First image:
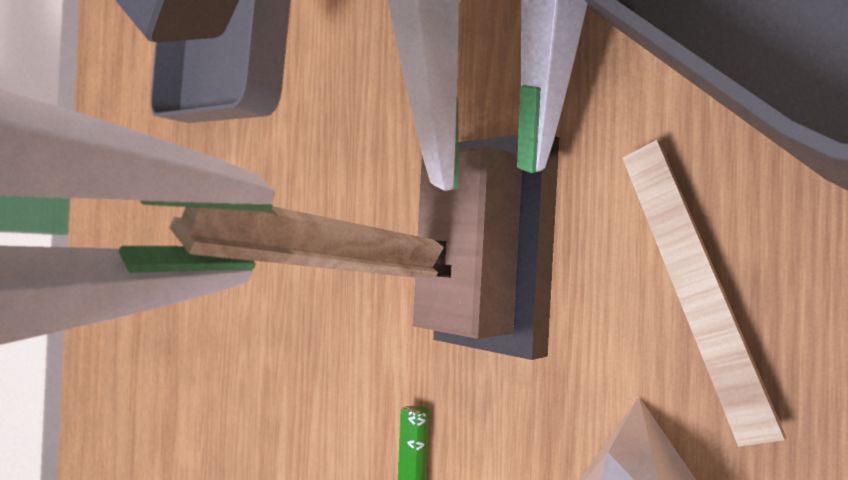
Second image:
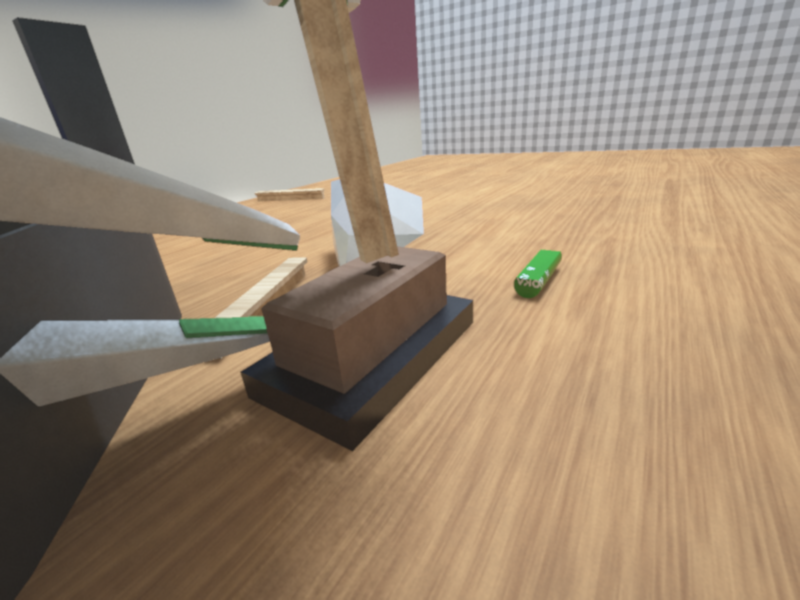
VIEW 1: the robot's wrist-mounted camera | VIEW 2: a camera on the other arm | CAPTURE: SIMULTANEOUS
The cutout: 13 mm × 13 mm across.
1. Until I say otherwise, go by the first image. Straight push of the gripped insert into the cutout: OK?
Not yet. Tilt the gripped insert's rear end 4 degrees down in the image and 5 degrees away from the camera, pivoting on its tip. Roll it 29 degrees counterclockwise, as seen from its rear end. Shift the gripped insert 1 mm away from the camera. Then guide it straight in.
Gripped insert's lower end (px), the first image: x=430, y=257
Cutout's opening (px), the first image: x=438, y=258
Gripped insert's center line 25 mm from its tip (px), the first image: x=383, y=249
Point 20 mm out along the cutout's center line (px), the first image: x=398, y=257
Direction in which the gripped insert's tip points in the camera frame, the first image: [0.60, 0.11, 0.79]
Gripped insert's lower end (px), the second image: x=377, y=256
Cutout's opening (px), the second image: x=381, y=269
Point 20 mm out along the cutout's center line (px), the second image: x=375, y=213
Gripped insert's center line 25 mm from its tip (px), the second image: x=361, y=185
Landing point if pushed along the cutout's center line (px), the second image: x=379, y=269
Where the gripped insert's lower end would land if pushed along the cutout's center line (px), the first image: x=439, y=257
